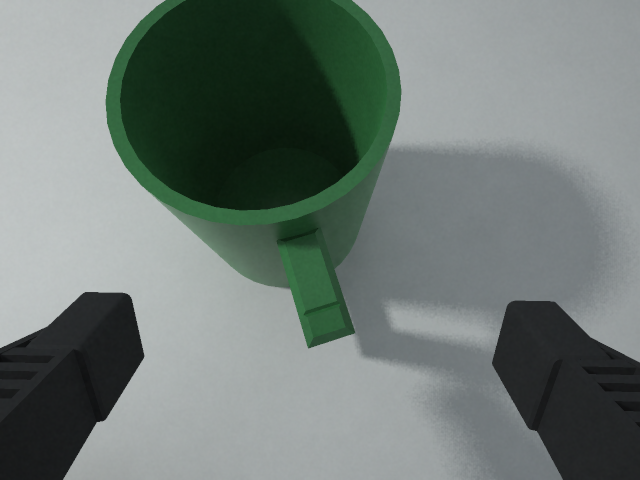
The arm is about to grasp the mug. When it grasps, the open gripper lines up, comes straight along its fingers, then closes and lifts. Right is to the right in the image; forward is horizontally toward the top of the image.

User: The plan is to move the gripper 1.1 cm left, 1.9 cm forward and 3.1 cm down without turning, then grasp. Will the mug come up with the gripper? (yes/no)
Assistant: yes

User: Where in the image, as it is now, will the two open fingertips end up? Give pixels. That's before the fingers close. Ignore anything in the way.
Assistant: [158, 270] and [410, 275]

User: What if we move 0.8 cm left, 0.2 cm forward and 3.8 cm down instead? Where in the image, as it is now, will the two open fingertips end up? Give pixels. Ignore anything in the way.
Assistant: [169, 325] and [417, 330]

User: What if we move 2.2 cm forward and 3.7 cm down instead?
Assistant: [199, 263] and [437, 267]

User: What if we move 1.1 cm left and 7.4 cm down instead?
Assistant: [194, 335] and [386, 339]

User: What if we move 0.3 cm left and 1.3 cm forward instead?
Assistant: [132, 270] and [477, 277]

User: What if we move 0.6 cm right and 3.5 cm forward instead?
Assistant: [182, 178] and [504, 184]

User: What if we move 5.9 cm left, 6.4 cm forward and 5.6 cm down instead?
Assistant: [77, 170] and [270, 173]

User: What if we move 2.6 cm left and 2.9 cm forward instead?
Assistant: [45, 201] and [374, 207]
